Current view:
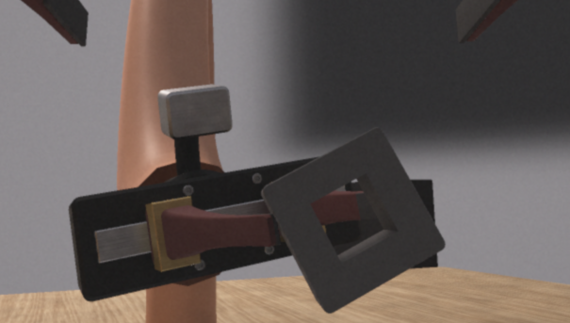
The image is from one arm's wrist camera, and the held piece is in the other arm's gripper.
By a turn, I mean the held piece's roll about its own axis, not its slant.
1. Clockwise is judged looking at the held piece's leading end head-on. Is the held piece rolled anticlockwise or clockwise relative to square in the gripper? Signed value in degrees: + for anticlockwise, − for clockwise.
17
